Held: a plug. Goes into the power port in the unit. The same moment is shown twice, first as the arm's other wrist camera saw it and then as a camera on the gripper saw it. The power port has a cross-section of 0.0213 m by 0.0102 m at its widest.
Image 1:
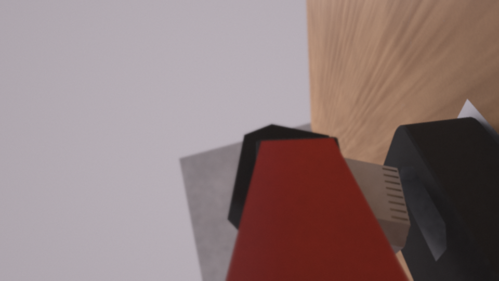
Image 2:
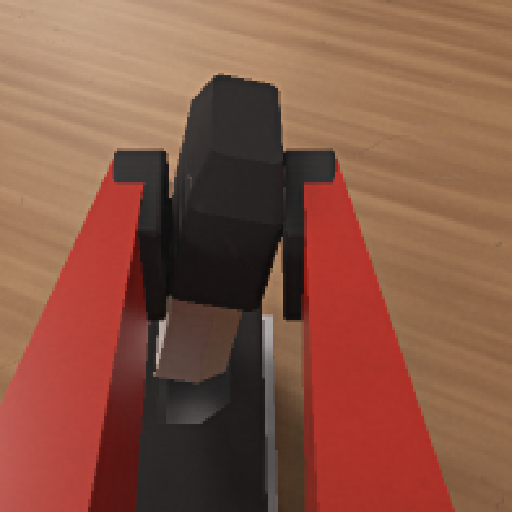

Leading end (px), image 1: (393, 206)
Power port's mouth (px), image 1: (420, 206)
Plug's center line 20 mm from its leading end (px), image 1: (308, 189)
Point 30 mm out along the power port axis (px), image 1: (288, 221)
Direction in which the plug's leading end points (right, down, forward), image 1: [0.98, 0.19, 0.02]
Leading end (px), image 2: (191, 332)
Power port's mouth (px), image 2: (194, 360)
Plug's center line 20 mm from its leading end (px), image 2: (219, 221)
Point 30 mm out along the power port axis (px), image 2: (183, 225)
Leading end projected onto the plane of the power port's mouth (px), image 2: (193, 355)
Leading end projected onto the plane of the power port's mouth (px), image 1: (418, 203)
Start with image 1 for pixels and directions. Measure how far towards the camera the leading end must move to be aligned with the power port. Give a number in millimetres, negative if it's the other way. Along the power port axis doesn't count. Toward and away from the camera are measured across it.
0.5
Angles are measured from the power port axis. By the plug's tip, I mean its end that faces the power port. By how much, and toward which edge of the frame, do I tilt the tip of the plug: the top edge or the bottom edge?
17° toward the top edge
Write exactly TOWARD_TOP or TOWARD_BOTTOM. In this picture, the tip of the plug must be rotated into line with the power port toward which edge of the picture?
TOWARD_TOP
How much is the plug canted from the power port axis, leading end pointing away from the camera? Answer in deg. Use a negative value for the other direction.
6
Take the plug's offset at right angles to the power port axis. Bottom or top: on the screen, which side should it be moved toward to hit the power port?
bottom
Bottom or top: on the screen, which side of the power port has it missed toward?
top
